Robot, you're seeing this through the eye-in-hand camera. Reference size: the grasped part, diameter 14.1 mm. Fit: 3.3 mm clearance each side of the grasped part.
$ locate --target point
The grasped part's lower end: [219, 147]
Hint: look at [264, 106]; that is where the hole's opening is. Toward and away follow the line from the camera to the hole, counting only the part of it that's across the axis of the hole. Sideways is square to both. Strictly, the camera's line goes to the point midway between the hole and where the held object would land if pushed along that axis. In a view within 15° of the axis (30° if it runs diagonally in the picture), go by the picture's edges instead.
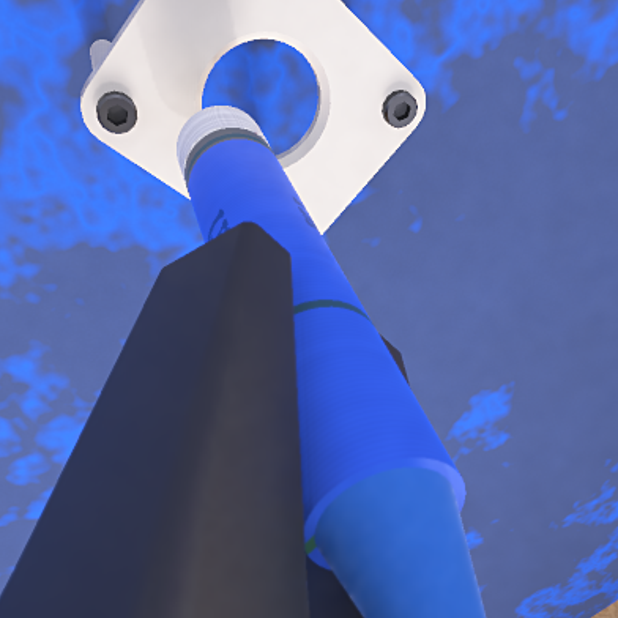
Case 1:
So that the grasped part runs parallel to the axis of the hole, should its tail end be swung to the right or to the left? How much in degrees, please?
1 degree right
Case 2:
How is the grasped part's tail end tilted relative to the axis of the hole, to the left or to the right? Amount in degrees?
1 degree left
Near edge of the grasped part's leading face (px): [200, 115]
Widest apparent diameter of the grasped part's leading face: 75 px
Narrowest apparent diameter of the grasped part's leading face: 72 px
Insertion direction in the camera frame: [-0.29, -0.62, 0.73]
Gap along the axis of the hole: 8 mm
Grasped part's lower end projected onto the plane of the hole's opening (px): [211, 129]
